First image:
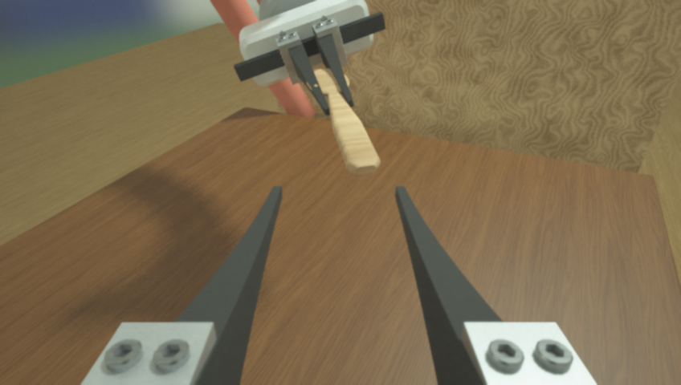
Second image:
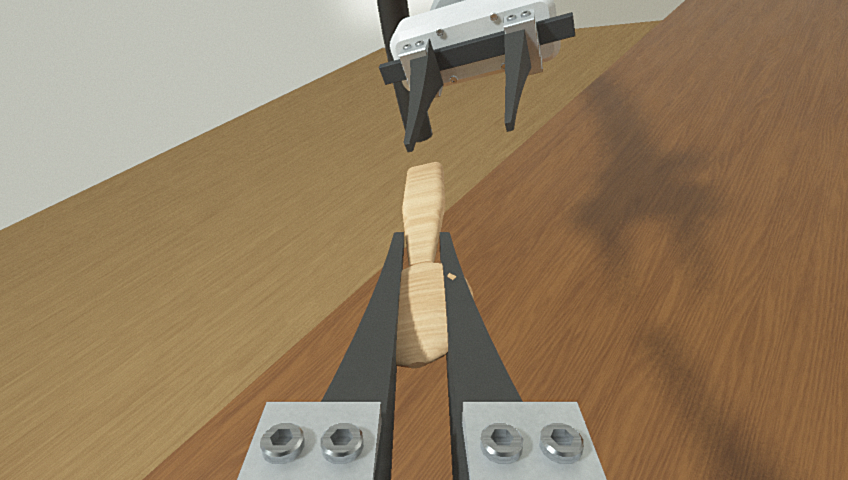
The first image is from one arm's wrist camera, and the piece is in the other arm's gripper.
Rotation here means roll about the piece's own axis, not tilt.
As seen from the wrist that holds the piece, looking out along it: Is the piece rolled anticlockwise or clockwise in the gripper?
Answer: anticlockwise
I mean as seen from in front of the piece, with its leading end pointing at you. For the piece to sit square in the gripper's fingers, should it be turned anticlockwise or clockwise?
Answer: anticlockwise
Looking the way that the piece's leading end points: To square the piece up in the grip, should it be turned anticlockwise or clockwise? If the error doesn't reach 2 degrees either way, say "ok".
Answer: clockwise
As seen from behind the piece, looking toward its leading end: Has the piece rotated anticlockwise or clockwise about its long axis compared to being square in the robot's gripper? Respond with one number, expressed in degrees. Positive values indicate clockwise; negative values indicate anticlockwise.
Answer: -13.6
